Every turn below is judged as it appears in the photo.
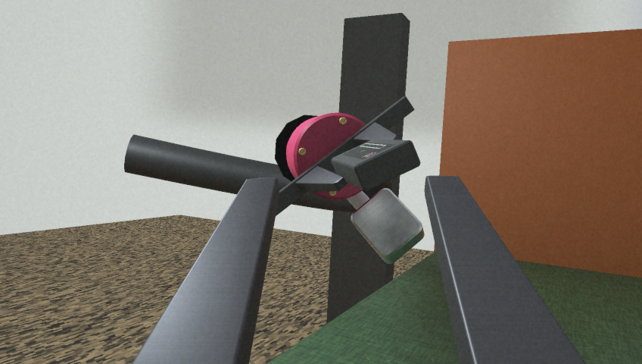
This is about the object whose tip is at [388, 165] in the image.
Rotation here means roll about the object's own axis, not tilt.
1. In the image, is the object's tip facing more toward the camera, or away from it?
Toward
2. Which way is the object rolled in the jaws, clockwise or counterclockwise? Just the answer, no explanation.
Clockwise
